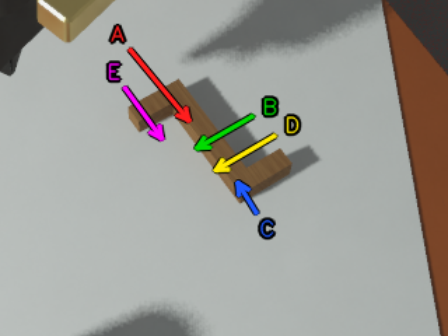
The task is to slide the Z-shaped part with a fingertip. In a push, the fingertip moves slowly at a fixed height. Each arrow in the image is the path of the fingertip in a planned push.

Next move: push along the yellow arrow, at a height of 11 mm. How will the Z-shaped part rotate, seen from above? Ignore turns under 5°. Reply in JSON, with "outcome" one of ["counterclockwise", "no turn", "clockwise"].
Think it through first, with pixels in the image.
The push goes from (274, 135) to (215, 170).
In the image, it goes mostly left.
The center of mass is at (208, 140).
The push's line passes below the center of mass.
Pushing left, below the center of mass, turns it clockwise.
Answer: {"outcome": "clockwise"}
